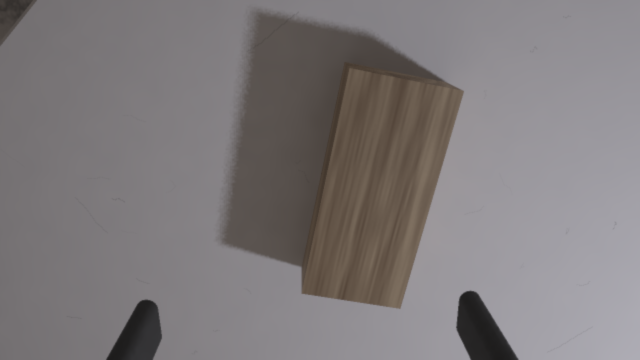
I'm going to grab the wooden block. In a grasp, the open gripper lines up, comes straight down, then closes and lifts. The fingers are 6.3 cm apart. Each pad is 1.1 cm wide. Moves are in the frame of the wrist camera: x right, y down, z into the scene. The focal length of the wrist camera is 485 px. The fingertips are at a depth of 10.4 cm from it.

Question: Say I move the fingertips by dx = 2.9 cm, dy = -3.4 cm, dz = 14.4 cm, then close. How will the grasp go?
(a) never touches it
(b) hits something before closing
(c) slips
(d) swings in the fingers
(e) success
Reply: e
